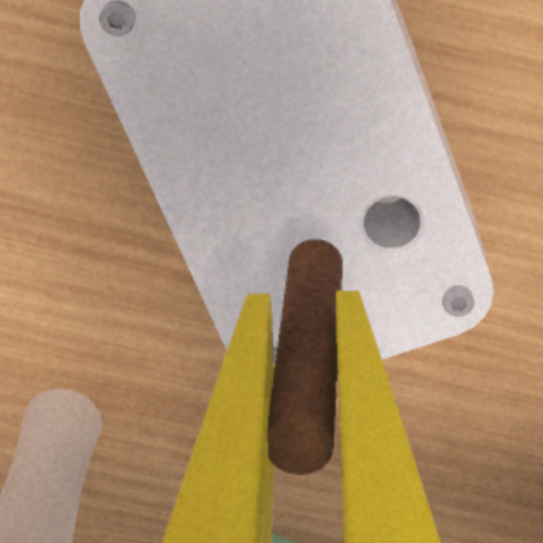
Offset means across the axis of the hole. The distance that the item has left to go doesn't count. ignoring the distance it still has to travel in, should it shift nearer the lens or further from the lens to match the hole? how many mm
further from the lens, 5.6 mm
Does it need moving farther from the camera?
Yes.
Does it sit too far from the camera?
No.
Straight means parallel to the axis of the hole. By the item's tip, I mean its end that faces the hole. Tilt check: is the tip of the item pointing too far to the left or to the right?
right
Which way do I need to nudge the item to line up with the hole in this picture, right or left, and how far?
Right, 10.3 mm
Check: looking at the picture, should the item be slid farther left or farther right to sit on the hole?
Farther right
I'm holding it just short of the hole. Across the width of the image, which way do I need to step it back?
To the right.
